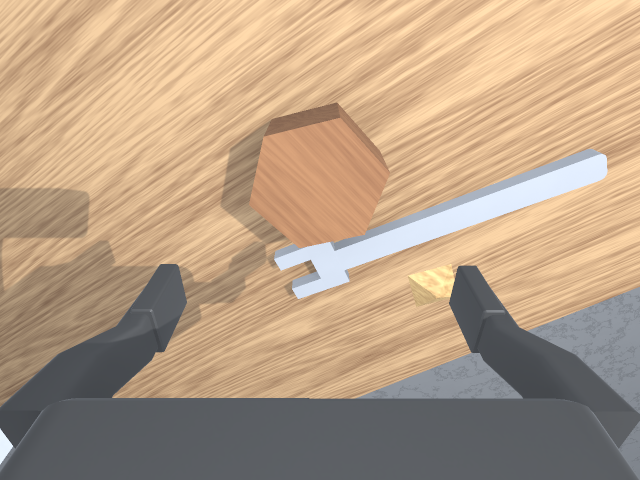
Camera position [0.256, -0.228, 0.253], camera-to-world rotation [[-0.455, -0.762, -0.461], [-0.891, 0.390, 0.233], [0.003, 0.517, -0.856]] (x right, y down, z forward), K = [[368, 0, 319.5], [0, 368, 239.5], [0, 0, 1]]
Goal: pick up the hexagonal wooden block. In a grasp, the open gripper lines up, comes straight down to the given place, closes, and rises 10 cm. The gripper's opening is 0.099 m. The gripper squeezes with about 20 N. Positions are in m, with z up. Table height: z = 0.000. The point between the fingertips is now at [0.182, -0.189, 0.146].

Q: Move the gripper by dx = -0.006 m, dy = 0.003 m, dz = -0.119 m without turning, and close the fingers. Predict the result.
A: It's held firmly, and lifts cleanly.

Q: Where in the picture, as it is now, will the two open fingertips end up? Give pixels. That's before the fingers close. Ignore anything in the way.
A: [242, 179] and [393, 179]

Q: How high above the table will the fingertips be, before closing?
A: 0.026 m

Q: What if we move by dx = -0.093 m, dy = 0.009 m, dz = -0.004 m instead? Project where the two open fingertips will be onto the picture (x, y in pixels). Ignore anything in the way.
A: [288, 417] and [485, 417]

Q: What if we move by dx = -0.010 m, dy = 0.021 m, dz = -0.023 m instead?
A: [176, 283] and [397, 284]

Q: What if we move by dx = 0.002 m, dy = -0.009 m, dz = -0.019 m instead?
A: [212, 243] and [458, 244]

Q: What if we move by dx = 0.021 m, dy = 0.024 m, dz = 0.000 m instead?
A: [91, 266] and [368, 267]
